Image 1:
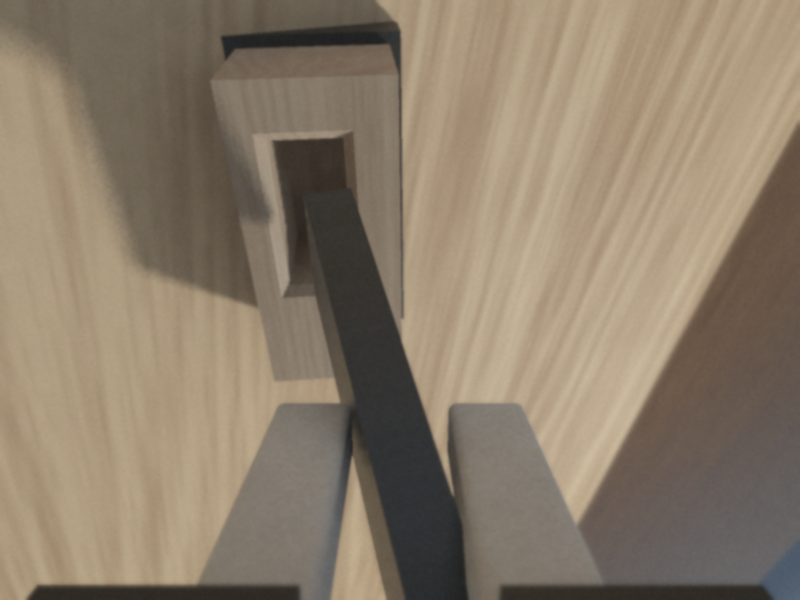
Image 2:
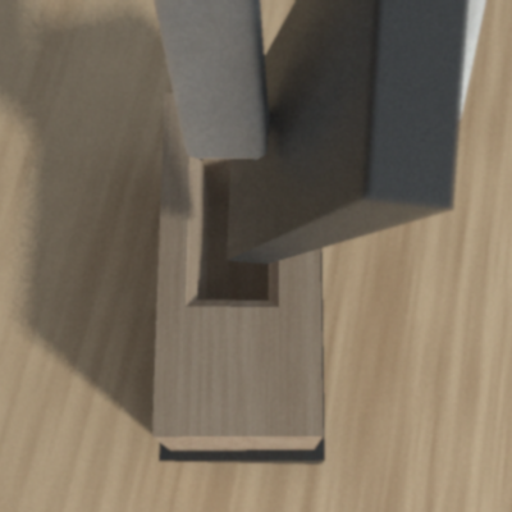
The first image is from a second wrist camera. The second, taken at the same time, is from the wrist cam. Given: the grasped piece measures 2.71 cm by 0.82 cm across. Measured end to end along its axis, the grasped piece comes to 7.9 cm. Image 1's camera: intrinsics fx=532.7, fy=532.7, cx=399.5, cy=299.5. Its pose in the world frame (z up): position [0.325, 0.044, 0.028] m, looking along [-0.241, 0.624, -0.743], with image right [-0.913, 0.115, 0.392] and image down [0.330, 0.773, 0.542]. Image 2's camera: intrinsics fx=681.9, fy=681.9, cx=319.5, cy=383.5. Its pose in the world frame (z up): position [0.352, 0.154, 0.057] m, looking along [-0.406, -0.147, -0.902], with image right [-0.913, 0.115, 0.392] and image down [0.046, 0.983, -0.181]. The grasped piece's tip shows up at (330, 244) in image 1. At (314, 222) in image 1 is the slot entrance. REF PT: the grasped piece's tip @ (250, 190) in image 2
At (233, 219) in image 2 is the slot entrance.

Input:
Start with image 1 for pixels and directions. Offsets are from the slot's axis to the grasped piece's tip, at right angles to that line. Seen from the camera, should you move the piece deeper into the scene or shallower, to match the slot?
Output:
Deeper
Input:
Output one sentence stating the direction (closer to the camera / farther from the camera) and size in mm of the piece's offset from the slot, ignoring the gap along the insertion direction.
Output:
The piece is 1.6 mm closer to the camera.
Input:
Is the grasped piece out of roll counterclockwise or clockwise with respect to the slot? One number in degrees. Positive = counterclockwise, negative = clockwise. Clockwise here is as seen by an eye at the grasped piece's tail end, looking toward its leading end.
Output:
-1
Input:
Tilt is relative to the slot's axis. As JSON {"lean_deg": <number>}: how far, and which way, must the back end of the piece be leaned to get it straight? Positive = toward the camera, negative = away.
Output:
{"lean_deg": 15}
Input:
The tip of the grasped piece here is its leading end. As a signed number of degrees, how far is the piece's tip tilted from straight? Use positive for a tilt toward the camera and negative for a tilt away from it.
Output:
+15°
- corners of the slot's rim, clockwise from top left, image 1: (265, 144), (343, 141), (354, 286), (289, 290)
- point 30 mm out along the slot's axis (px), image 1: (304, 310)
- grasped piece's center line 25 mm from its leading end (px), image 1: (360, 354)
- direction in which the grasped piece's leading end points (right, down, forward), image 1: [-0.27, -0.78, 0.57]
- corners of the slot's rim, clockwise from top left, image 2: (199, 143), (269, 145), (268, 297), (195, 296)
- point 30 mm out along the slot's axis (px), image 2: (225, 140)
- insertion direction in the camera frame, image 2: [-0.08, 0.19, 0.98]
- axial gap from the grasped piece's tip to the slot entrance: 11.0 mm
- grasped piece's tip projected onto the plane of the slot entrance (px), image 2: (251, 215)
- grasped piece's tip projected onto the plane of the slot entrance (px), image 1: (331, 217)
